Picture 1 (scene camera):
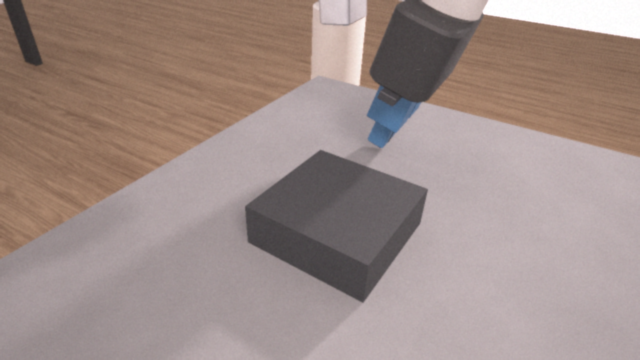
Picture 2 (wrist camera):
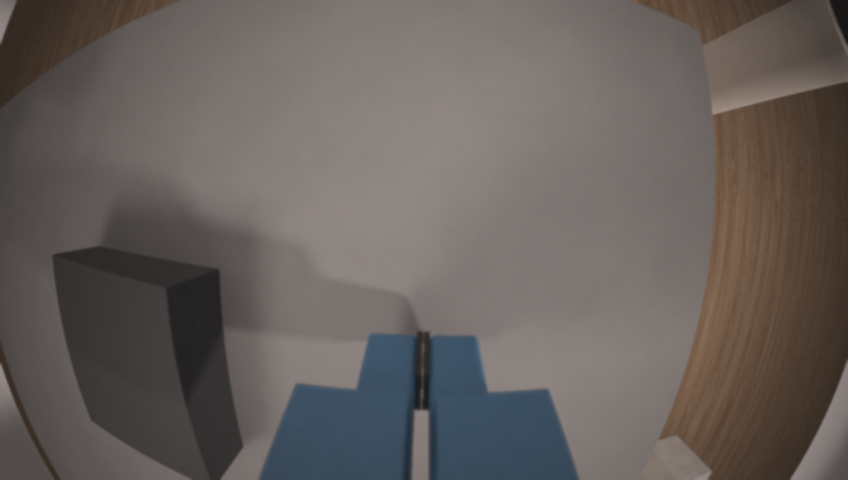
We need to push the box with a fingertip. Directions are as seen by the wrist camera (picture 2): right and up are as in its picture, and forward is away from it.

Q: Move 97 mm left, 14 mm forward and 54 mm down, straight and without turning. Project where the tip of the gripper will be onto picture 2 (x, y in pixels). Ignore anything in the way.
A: (204, 433)

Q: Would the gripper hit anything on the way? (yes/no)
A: yes

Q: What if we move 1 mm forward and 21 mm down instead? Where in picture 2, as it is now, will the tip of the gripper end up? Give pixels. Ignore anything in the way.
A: (423, 411)
